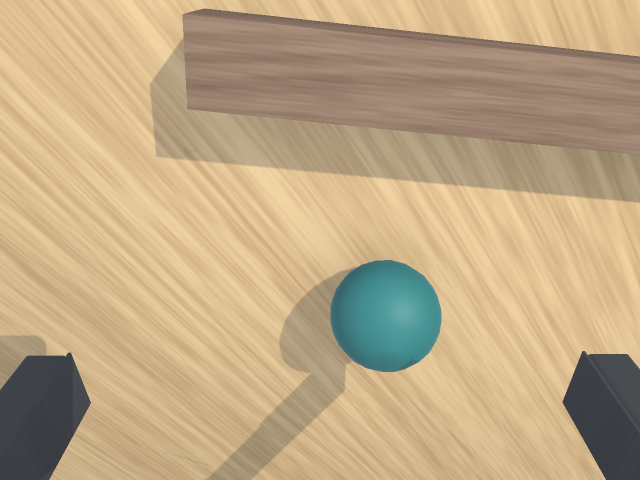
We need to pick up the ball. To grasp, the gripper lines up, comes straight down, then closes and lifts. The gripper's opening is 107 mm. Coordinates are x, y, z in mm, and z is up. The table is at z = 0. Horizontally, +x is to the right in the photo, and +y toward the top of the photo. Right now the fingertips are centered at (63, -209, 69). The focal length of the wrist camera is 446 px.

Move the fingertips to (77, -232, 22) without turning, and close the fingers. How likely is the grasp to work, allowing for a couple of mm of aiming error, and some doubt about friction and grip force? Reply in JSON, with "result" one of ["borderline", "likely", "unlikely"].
{"result": "likely"}

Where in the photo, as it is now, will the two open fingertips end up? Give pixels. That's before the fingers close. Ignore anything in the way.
(206, 319) and (526, 318)

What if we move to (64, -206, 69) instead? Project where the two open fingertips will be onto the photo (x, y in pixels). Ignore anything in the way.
(78, 367) and (576, 366)

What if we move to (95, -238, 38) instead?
(252, 366) and (598, 365)

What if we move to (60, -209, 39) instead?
(119, 294) and (505, 292)

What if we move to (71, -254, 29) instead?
(190, 381) and (499, 380)
